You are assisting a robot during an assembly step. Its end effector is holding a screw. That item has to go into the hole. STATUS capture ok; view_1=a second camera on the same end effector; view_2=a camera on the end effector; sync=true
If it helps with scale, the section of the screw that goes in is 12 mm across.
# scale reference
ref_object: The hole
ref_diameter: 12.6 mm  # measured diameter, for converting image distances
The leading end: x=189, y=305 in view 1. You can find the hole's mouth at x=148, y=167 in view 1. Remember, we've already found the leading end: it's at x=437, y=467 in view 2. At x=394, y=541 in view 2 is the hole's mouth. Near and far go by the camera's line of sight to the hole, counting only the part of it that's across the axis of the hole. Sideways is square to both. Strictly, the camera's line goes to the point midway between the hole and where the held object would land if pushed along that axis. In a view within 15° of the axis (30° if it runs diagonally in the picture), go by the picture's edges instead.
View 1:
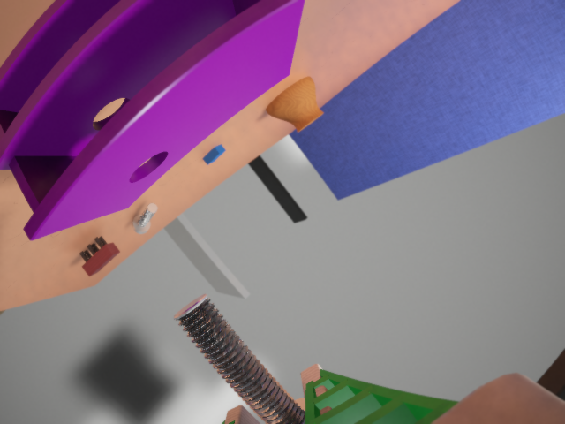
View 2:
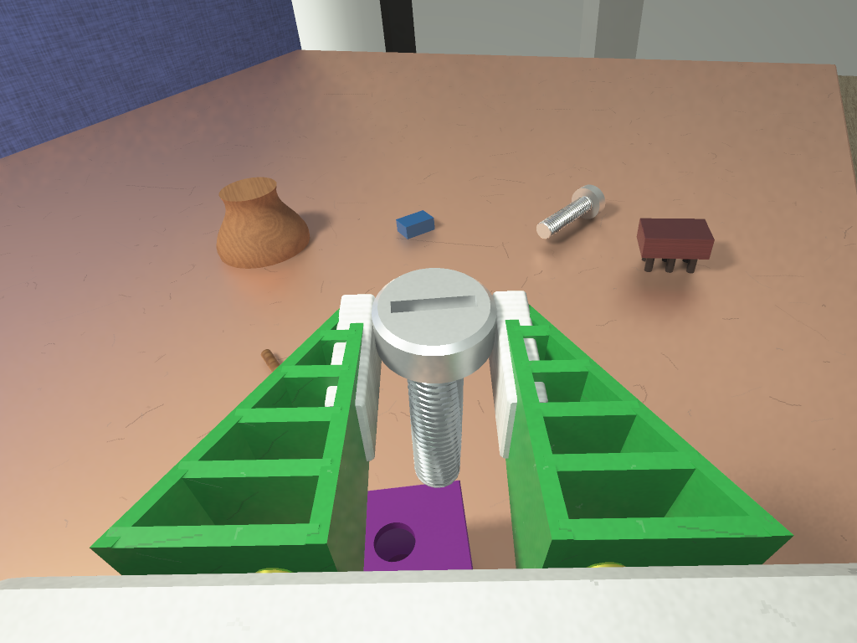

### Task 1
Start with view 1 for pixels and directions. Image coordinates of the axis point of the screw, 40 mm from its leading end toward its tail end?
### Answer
x=274, y=405
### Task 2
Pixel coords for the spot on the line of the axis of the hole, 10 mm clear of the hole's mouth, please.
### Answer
x=171, y=197
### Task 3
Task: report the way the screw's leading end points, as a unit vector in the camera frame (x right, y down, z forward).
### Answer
[-0.57, -0.82, -0.02]
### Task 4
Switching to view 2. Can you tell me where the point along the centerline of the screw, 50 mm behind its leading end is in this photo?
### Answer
x=434, y=334
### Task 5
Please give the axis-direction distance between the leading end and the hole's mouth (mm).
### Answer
35.0 mm
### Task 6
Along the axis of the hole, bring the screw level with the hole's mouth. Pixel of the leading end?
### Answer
x=445, y=540
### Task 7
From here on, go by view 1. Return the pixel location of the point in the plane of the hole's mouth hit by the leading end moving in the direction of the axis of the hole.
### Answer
x=108, y=204
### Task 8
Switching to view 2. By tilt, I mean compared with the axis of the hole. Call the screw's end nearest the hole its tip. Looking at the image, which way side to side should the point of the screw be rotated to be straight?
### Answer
Right
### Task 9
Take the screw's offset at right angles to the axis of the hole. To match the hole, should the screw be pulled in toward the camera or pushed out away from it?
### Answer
Pushed out
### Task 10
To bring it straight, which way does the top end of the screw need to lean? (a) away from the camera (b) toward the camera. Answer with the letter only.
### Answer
a
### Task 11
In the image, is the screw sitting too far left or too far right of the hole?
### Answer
Right
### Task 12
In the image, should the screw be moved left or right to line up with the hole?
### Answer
Left
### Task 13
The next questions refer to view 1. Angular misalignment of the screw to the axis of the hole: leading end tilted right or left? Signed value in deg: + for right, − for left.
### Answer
6
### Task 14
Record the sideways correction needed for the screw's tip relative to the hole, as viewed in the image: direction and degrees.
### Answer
Left, 6°
